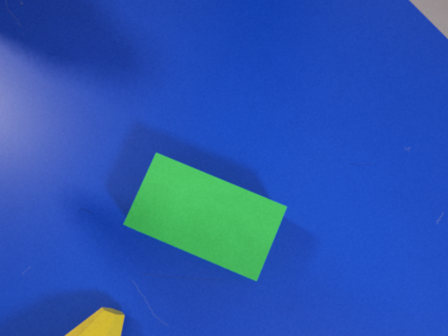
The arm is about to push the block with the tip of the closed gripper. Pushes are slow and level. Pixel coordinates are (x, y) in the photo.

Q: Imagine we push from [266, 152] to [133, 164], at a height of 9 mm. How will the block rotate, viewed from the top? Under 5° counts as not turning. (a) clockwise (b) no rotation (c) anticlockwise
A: c
